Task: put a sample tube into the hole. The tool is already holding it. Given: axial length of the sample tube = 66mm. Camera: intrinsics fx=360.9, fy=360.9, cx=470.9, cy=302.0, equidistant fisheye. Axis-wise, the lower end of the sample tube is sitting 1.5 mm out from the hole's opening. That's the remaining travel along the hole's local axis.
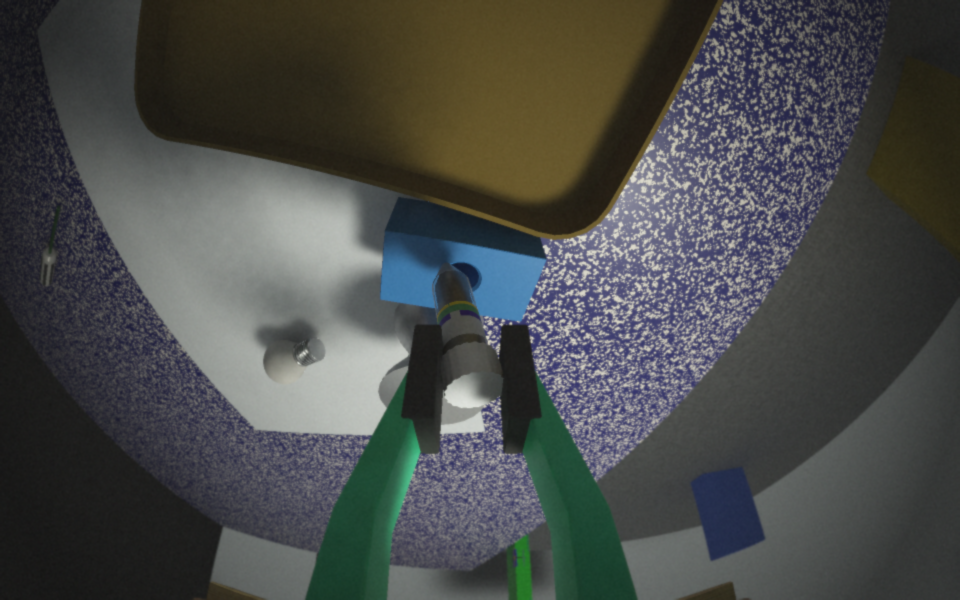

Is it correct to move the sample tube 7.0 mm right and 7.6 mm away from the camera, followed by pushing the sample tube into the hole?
No. Swing the sample tube's tail end 11° left, pivoting on its tip. Then make that move, and push it straight in.
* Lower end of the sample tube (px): x=446, y=266
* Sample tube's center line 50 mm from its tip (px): x=466, y=351
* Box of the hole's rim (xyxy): [442, 264, 478, 292]
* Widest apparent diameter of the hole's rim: 36 px
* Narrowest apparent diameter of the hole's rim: 29 px
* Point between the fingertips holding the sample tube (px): x=471, y=347
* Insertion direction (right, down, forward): [0.00, -0.66, 0.75]
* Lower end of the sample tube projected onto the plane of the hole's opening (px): x=446, y=264
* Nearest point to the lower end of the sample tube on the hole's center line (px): x=460, y=280
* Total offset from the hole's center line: 10.3 mm
